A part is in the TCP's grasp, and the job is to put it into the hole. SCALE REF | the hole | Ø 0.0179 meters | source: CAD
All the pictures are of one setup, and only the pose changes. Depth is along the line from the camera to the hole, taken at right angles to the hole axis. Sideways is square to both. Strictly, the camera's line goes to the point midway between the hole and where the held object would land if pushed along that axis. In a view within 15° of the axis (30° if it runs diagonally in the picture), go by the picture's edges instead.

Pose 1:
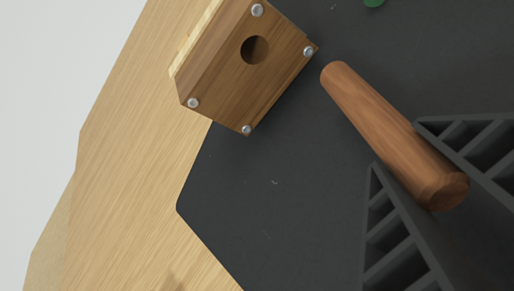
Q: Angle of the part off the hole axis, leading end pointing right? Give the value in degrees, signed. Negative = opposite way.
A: 3.5
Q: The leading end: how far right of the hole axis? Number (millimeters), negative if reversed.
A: 21.7
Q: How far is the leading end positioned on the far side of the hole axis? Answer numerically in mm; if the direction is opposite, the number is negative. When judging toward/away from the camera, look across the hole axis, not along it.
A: 24.2
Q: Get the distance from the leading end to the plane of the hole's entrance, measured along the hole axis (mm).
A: 37.3 mm

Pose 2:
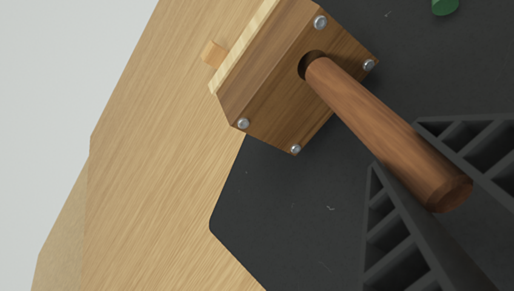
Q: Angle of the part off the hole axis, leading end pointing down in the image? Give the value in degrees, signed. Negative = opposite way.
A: 0.0
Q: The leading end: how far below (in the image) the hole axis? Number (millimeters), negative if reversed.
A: 0.0
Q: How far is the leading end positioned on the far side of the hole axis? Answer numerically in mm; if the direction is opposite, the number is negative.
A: 0.0
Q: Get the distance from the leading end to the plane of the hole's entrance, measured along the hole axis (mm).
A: 6.6 mm

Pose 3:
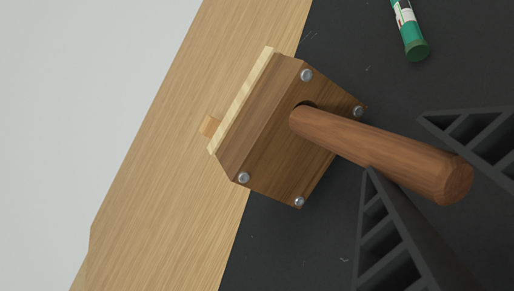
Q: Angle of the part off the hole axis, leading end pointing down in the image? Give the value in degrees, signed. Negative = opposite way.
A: 5.7
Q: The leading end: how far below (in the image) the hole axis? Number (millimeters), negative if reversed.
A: 3.1
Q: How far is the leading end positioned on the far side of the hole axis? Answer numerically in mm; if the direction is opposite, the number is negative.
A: -2.8
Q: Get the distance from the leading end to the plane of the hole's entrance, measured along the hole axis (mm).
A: 2.0 mm

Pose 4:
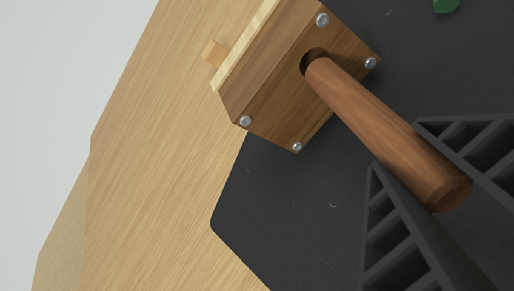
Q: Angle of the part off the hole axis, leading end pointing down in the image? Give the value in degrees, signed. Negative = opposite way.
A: 0.0
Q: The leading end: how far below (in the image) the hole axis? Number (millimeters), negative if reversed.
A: 1.6
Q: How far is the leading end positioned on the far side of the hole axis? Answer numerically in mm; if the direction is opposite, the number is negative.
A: -0.6
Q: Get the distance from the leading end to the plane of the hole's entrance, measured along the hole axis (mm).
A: 7.5 mm

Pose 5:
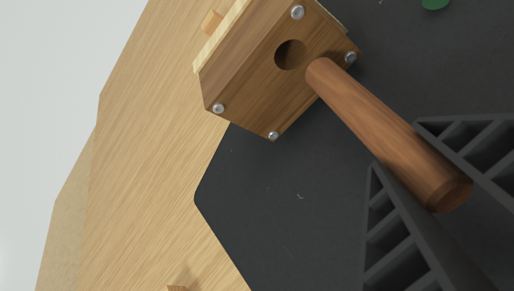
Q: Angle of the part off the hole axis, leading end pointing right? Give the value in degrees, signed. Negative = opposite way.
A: -7.3
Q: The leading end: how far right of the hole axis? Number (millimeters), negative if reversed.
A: 7.6
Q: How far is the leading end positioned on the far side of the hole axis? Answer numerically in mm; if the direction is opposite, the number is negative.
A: 11.0
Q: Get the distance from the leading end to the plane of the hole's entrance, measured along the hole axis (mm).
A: 9.9 mm

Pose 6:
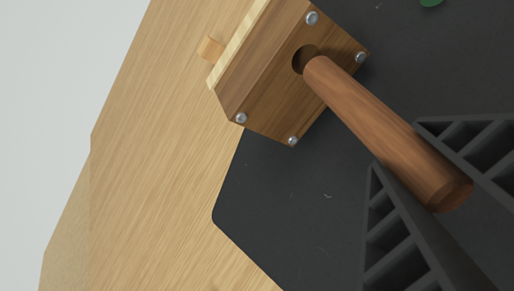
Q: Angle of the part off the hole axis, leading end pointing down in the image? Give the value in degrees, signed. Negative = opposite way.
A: 0.0
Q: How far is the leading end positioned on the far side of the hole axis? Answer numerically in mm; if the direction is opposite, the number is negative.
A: -2.2
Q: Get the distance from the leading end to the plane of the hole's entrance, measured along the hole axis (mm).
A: 14.7 mm

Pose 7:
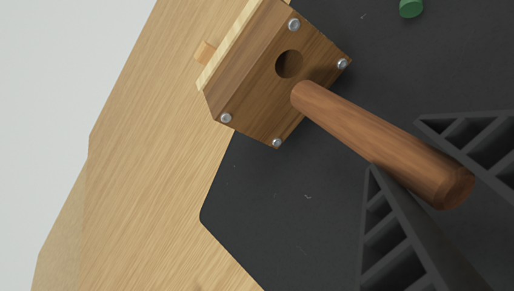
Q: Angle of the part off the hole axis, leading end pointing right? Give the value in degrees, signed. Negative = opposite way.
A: -10.2
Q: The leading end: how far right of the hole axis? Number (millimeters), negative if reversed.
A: -5.5
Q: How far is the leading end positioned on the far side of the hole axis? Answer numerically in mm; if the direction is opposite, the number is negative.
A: 3.3
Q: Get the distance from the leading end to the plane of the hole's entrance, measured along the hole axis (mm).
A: 24.2 mm

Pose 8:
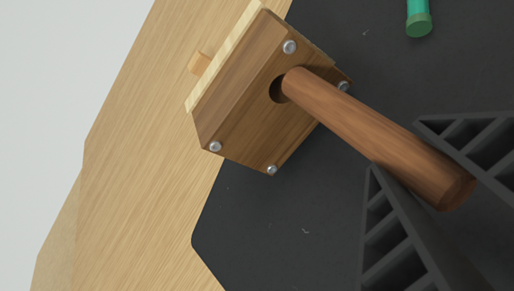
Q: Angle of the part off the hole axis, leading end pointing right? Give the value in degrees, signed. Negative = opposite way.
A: -9.9
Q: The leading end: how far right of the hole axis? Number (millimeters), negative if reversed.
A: 5.9
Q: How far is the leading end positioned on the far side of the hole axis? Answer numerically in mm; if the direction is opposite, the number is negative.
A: -2.5
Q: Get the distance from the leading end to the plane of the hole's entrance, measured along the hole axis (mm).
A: 2.8 mm
